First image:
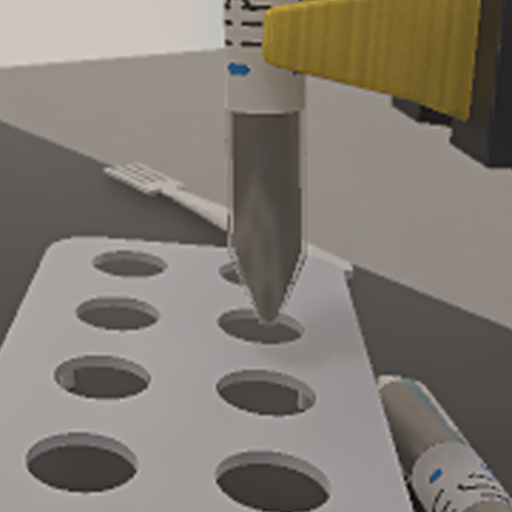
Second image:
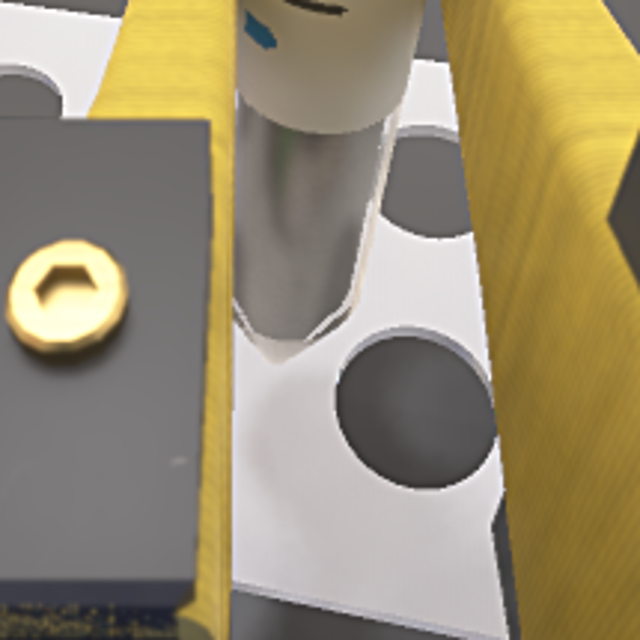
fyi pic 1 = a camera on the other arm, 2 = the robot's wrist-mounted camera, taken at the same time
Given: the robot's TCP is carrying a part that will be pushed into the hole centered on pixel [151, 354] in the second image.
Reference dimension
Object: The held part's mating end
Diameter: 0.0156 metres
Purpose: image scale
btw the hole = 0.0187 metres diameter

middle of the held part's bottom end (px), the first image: (268, 321)
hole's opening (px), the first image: (265, 391)
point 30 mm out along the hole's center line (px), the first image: (276, 240)
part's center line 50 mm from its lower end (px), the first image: (265, 75)
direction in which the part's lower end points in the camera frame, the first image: [0.03, 0.99, 0.11]
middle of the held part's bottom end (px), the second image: (276, 348)
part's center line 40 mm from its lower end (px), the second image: (313, 95)
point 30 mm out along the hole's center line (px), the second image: (133, 205)
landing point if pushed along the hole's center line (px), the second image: (275, 382)
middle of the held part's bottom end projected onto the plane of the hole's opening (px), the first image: (266, 358)
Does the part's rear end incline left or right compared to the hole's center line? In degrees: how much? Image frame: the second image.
right, 4°
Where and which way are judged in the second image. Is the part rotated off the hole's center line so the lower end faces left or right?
left
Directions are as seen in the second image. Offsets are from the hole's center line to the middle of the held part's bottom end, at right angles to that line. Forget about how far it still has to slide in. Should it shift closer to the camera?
No
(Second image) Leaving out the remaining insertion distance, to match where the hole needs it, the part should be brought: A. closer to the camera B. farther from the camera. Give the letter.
B
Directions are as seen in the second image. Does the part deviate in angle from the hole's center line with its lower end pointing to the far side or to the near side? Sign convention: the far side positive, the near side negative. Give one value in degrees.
-4
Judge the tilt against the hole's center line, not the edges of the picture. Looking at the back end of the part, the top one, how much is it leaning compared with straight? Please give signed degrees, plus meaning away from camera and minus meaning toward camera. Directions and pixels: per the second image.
+4°
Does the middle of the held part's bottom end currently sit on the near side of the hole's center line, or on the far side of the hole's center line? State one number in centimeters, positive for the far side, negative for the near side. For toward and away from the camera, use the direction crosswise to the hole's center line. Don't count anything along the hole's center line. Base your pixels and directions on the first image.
1.5
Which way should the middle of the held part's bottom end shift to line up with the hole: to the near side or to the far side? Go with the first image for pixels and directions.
near side
